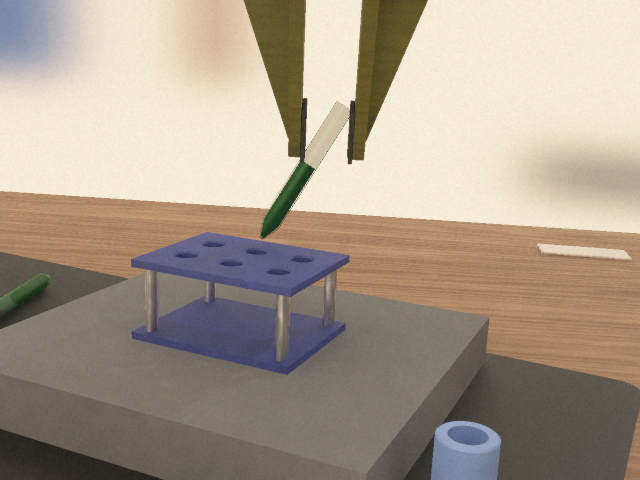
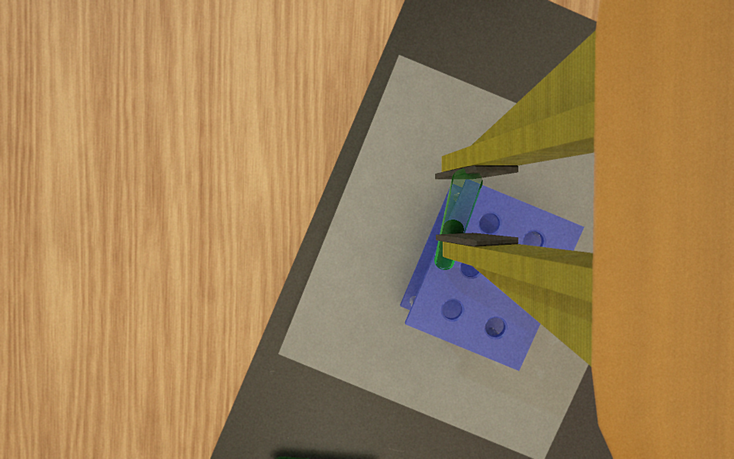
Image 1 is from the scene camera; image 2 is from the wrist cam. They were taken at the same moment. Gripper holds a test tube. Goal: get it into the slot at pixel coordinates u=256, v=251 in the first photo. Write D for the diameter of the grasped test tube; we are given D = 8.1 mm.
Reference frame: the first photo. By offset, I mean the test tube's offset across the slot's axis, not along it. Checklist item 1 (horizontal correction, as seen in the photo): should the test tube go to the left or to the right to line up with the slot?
Left
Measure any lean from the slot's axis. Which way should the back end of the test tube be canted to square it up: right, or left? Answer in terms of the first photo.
It should be canted left.
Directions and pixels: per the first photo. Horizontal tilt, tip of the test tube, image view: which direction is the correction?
Right
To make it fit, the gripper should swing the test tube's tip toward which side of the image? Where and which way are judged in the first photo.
Right
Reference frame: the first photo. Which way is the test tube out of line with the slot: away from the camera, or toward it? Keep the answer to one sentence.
It is out of line away from the camera.
